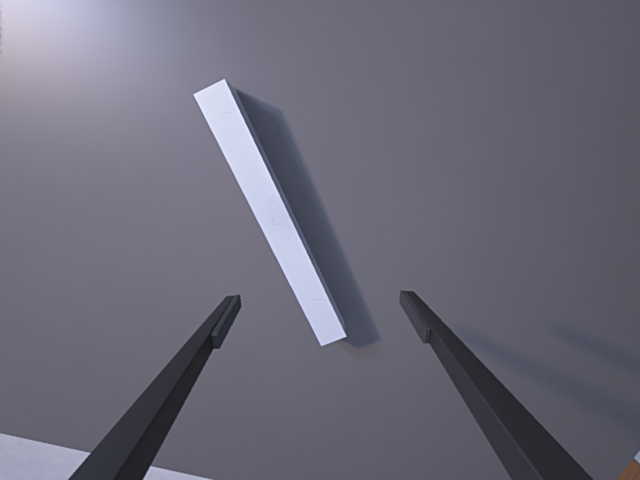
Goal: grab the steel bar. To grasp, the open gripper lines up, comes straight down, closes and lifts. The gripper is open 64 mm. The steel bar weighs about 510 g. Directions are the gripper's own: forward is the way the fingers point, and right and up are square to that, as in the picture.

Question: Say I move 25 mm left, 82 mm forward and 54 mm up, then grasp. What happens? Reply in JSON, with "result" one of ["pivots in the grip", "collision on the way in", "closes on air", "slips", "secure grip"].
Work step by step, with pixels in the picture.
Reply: Open fingertips: (227, 163) and (327, 160)
Their height above the table: 6 mm
Way in: clear.
The fingers overlap it by 14 mm from their tips.
Width at the pads: 21 mm
Once gripped, the pads press on it about 15° from head-on.
Weight: about 510 g
Center of mass: (281, 227), 45 mm horizontally from the middle of where it's gripped
That's more twist than the pads can resist.
Answer: {"result": "pivots in the grip"}

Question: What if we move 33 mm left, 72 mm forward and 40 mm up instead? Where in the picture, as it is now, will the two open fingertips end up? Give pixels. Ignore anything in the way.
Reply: (211, 186) and (315, 184)

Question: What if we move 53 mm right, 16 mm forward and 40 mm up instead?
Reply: (367, 193) and (518, 190)

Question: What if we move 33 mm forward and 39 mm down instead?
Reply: (264, 335) and (379, 332)

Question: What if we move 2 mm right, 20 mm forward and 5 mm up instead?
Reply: (255, 271) and (391, 267)
